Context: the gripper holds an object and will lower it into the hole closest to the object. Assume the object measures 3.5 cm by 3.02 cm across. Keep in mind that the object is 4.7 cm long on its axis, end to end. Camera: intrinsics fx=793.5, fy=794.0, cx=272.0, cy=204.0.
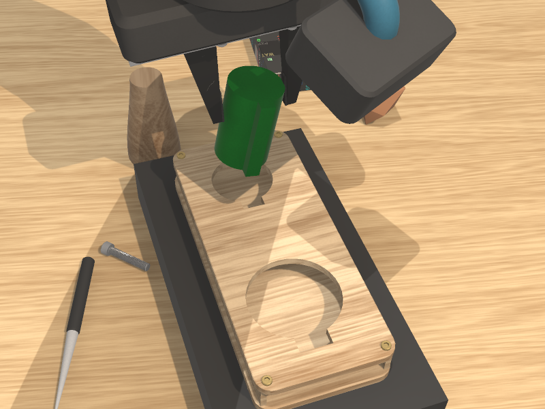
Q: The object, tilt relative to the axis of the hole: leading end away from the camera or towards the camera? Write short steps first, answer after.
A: Leading end at (241, 151)
30 mm back along its center line: (250, 109)
If it were straight, that would be at (241, 110)
The difference has a component of 1.4 px away from the camera
At about 1.25 px/mm, that's 1.4 / 1.25 = 1.1 mm
Its back end leans asin(1.1 / 30) = 2° that way, so its leading end points towards the camera
Answer: towards
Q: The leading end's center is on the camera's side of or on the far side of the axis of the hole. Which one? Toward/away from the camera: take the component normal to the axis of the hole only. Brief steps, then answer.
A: Leading end at (241, 151), hole at (242, 178)
Gap along the axis ≈ 14.0 mm
Pushed straight in, it lands at (241, 169)
Its miss has a component of 9.8 px away from the camera
Scale that way ≈ 1.26 px/mm
Offset = 9.8 / 1.26 = 7.8 mm
Answer: far side
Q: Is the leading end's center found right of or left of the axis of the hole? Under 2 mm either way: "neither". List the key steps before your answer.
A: Leading end at (241, 151), hole at (242, 178)
Gap along the axis ≈ 14.0 mm
Pushed straight in, it lands at (241, 169)
Its miss has a component of 0.9 px left
Scale that way ≈ 1.77 px/mm
Offset = 0.9 / 1.77 = 0.5 mm
Answer: neither
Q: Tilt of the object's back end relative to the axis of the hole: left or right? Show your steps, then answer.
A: Leading end at (241, 151)
30 mm back along its center line: (250, 109)
If it were straight, that would be at (241, 110)
The difference has a component of 9.5 px right
At about 1.89 px/mm, that's 9.5 / 1.89 = 5.0 mm
Its back end leans asin(5.0 / 30) = 10° that way, so its leading end points left
Answer: right
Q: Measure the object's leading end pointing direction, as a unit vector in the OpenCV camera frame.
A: [-0.19, 0.69, 0.70]
